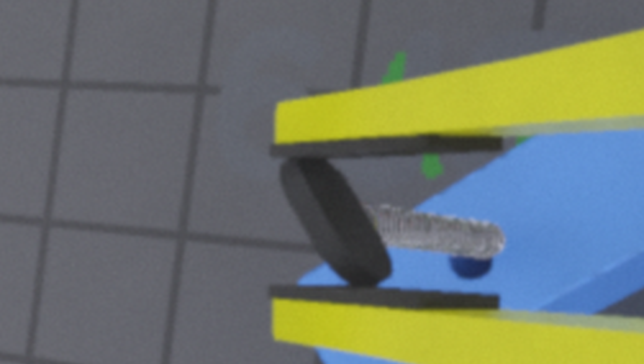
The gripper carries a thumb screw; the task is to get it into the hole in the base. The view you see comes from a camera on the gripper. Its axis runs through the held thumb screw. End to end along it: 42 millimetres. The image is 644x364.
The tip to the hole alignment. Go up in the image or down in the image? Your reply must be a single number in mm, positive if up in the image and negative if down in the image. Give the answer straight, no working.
-1.7
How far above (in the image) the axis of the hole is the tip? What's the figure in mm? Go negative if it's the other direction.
1.7
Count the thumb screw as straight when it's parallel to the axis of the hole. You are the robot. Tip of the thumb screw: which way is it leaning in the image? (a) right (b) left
a
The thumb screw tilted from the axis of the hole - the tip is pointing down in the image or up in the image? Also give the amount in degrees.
1 degree up
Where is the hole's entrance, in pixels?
[470, 259]
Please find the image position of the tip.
[487, 240]
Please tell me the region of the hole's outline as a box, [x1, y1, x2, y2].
[449, 240, 492, 279]
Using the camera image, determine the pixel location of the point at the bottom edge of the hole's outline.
[471, 279]
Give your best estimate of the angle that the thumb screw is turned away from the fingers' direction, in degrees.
62
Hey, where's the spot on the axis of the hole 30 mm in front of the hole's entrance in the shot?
[394, 237]
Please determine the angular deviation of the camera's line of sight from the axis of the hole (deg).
13
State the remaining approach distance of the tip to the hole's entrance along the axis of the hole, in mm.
Can't tell exactly from nearly end-on: roughly 0 to 8 mm. A look from the side would settle it.
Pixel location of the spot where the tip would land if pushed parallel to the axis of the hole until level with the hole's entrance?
[494, 242]
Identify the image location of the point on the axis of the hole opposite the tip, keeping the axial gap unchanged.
[463, 257]
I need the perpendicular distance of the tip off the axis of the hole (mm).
3.0
